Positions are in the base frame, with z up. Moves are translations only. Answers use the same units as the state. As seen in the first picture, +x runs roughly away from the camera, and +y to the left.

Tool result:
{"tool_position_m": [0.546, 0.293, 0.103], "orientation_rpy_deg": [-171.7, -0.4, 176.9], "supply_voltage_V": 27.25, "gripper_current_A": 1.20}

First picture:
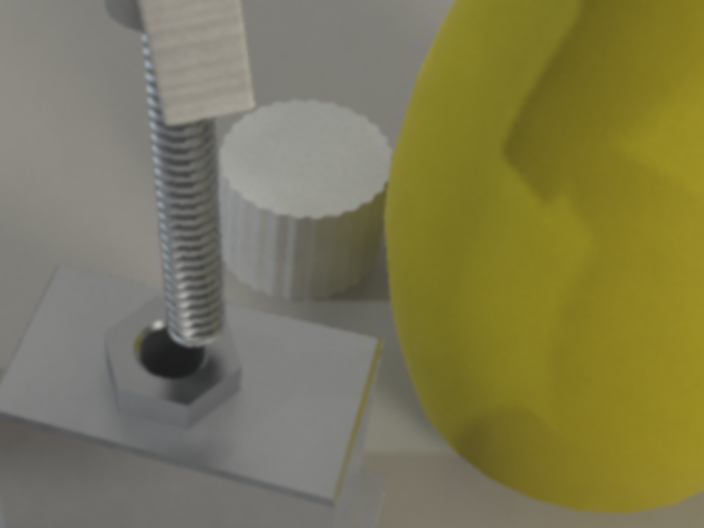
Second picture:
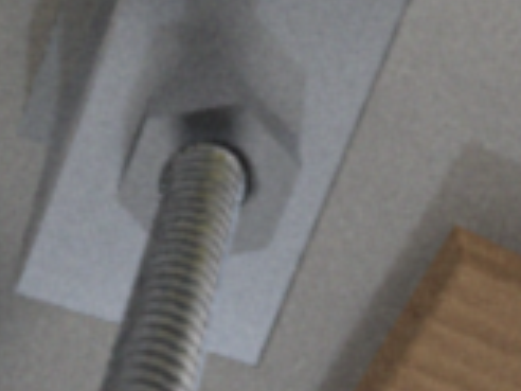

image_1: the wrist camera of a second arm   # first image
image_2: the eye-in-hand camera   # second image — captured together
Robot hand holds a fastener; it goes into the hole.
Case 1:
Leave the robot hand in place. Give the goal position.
[0.546, 0.293, 0.103]
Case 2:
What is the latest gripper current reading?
1.20 A
